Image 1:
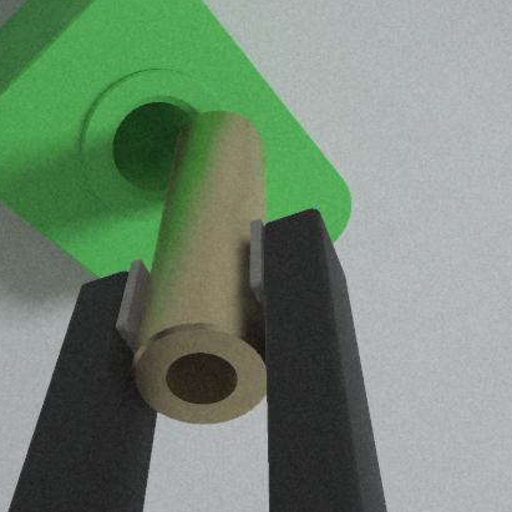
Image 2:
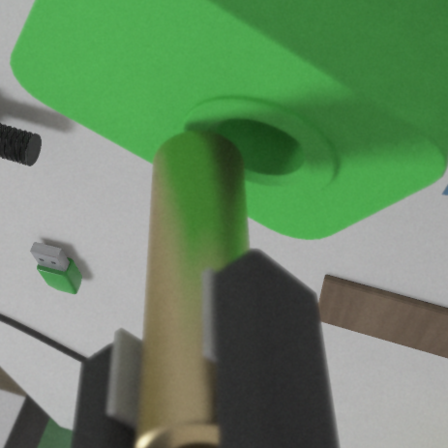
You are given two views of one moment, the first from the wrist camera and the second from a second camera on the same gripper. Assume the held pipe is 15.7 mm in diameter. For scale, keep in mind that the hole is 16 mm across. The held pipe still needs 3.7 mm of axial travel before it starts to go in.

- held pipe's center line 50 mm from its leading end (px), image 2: [199, 413]
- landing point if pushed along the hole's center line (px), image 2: [205, 150]
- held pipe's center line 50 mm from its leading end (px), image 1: [205, 340]
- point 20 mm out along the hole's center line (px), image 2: [220, 255]

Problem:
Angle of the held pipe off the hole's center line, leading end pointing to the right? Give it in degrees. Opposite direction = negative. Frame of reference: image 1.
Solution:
25

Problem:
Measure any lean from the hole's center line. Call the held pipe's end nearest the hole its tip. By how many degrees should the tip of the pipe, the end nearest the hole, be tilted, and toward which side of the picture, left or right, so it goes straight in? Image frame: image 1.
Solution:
25° to the left
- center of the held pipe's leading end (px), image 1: [220, 152]

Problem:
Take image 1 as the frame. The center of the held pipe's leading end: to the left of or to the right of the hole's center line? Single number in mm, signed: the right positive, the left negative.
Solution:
9.7

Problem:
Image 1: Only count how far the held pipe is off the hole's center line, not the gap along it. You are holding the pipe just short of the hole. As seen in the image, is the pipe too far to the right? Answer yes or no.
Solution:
Yes
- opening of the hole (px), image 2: [256, 154]
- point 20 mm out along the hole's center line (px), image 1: [202, 182]
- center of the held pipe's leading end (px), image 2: [198, 167]
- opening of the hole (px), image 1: [160, 149]

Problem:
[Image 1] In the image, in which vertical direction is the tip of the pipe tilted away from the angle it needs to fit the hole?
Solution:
Up

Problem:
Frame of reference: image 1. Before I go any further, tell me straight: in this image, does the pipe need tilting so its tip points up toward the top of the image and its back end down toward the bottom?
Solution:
No
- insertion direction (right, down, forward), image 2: [0.32, -0.85, 0.42]
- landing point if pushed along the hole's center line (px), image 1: [212, 147]

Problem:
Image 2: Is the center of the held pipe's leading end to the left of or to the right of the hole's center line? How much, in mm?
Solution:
left, 8.5 mm
